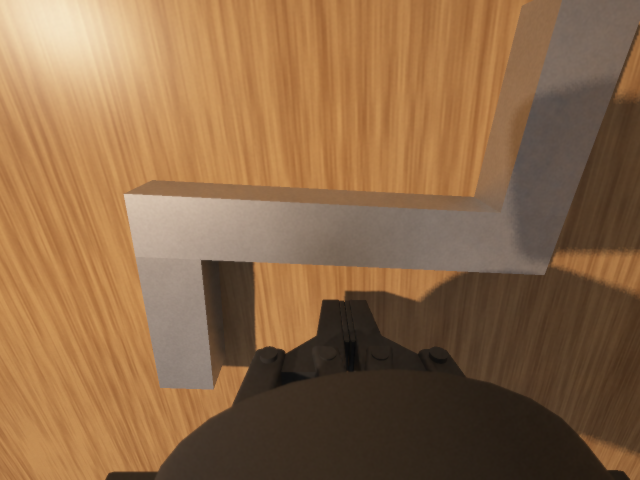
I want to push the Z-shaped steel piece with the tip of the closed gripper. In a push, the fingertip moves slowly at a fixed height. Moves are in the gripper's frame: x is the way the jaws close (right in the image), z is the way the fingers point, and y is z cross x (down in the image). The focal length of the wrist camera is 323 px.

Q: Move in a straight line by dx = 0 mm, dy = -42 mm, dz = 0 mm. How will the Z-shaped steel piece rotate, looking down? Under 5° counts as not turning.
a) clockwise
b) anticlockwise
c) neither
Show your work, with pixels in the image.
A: The push goes from (343, 315) to (348, 199).
In the image, it goes mostly up.
The center of mass is at (344, 226).
The push's line passes through the center of mass.
Pushing up, through the center of mass, slides it with almost no turn.
Answer: c

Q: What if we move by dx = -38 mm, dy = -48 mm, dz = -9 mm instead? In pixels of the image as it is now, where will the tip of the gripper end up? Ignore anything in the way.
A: (209, 184)

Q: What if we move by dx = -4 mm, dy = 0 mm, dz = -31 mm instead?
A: (338, 388)
